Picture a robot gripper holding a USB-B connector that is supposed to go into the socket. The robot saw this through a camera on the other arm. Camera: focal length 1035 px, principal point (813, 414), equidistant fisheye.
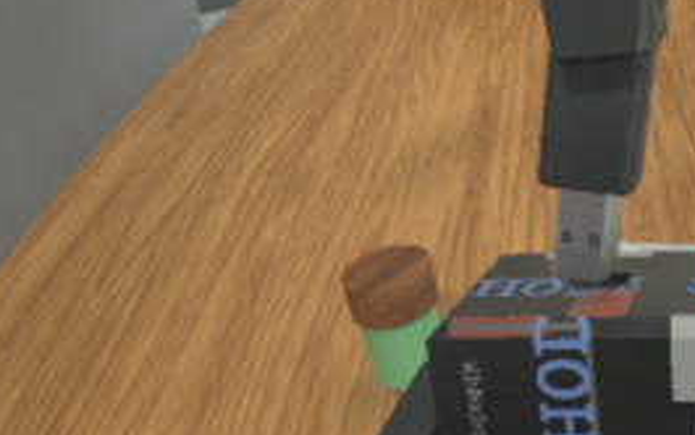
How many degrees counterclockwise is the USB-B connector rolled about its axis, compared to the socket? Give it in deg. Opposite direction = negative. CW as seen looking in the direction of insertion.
0
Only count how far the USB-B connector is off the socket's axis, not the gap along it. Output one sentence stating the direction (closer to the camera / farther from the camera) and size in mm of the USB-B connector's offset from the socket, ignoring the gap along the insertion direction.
The USB-B connector is 16.3 mm closer to the camera.
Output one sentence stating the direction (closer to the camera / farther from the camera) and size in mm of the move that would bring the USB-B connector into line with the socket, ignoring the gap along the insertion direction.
Move it 16.3 mm farther from the camera.
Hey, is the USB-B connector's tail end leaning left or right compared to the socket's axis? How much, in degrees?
8 deg right
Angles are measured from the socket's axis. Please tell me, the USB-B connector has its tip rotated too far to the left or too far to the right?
Too far to the left.
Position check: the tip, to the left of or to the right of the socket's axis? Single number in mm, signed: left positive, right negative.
2.4
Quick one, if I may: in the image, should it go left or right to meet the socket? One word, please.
right
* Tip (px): (582, 272)
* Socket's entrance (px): (599, 281)
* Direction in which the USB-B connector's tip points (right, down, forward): [-0.16, 0.89, 0.43]
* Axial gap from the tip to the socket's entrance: 6.6 mm
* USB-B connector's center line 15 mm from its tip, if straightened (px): (574, 159)
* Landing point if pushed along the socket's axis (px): (585, 319)
